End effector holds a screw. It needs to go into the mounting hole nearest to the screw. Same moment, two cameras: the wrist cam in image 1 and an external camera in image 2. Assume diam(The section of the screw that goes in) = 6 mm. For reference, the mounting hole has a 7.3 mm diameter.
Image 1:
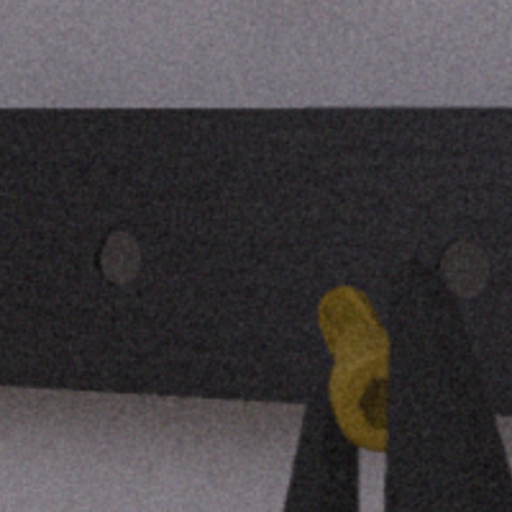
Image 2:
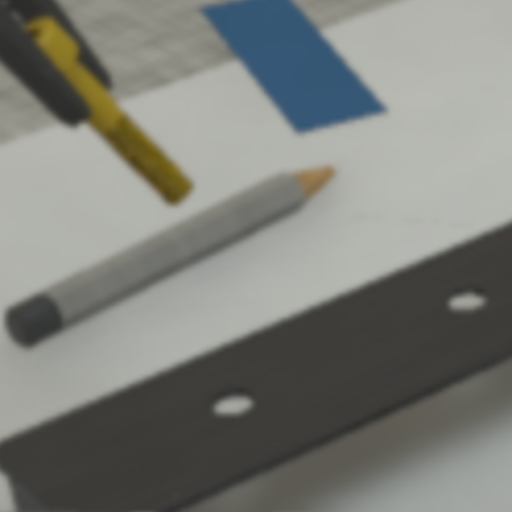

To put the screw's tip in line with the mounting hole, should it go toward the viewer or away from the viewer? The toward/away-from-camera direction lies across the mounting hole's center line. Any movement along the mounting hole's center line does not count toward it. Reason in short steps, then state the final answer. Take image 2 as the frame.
Image 2: tip at [181, 193], mounting hole at [232, 401]
Image 1: tip at [344, 312], mounting hole at [462, 268]
Let g be the gap along the axis, d the offset away from image 2's camera, and s the offset to the right in image 2
s ≈ -2.3 mm
In image 2 it looks 34.5 mm out along the axis: 0.85 g + 0.53 d = 34.5
In image 1 it looks 3.3 mm across the axis (down is positive): 0.84 d - 0.54 s = 3.3
Solving: g = 39.1 mm, d = 2.4 mm
Answer: toward
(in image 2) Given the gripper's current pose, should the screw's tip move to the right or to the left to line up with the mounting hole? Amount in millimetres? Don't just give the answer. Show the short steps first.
Tip at [181, 193], mounting hole at [232, 401]
Gap along the axis ≈ 39.2 mm
Pushed straight in, it lands at [218, 396]
Its miss has a component of 13.3 px to the left
Scale that way ≈ 5.78 px/mm
Offset = 13.3 / 5.78 = 2.3 mm
Answer: right, 2.3 mm
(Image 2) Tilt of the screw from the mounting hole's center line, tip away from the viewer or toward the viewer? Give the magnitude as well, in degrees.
away, 5 degrees
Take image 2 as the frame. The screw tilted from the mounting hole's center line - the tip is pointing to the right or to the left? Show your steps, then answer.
Tip at [181, 193]
20 mm back along its center line: [98, 110]
If it were straight, that would be at [160, 79]
The difference has a component of 65.8 px to the left
At about 6.4 px/mm, that's 65.8 / 6.4 = 10.3 mm
Its back end leans asin(10.3 / 20) = 31° that way, so its tip points to the right
Answer: right
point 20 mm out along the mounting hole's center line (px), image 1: [402, 274]
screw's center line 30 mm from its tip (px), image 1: [378, 385]
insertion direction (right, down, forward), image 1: [0.39, 0.19, 0.90]
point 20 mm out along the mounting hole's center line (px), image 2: [214, 301]
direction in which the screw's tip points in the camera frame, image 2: [0.55, 0.51, 0.66]
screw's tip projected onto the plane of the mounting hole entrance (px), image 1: [469, 295]
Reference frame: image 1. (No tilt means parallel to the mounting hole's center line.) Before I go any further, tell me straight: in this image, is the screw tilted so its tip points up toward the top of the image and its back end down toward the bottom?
Yes
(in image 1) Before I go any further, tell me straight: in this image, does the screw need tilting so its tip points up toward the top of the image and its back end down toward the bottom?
No
